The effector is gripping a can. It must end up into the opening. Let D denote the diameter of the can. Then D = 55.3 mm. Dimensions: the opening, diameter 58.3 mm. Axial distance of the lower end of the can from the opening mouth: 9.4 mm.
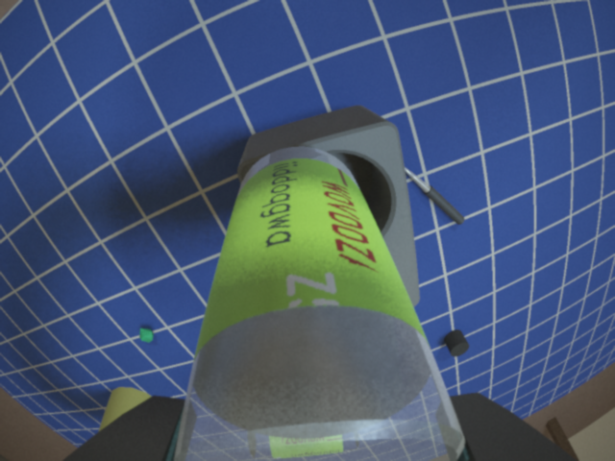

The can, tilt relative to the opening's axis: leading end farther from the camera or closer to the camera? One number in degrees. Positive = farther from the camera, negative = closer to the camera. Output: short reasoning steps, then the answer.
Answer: Leading end at (298, 203)
50 mm back along its center line: (304, 270)
If it were straight, that would be at (307, 266)
The difference has a component of 3.0 px farther from the camera
At about 2.49 px/mm, that's 3.0 / 2.49 = 1.2 mm
Its back end leans asin(1.2 / 50) = 1° that way, so its leading end points closer to the camera
=> -1
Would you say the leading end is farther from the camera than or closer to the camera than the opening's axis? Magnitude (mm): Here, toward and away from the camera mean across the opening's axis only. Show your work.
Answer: Leading end at (298, 203), opening at (337, 210)
Gap along the axis ≈ 9.4 mm
Pushed straight in, it lands at (297, 195)
Its miss has a component of 24.1 px closer to the camera
Scale that way ≈ 1.85 px/mm
Offset = 24.1 / 1.85 = 13.0 mm
=> 13.0 mm closer
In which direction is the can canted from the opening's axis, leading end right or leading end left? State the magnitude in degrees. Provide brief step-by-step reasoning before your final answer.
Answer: Leading end at (298, 203)
50 mm back along its center line: (304, 270)
If it were straight, that would be at (307, 266)
The difference has a component of 4.7 px left
At about 3.04 px/mm, that's 4.7 / 3.04 = 1.5 mm
Its back end leans asin(1.5 / 50) = 2° that way, so its leading end points right
=> 2° right
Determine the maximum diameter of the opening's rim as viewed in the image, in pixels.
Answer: 115
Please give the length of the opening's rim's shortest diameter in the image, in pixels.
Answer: 103
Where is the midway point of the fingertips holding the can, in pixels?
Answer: (317, 414)
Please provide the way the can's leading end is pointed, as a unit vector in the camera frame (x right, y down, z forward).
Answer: [-0.06, -0.51, 0.86]
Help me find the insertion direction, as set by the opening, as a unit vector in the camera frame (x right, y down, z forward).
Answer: [-0.08, -0.48, 0.87]
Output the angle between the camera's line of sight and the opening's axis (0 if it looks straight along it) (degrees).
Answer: 27
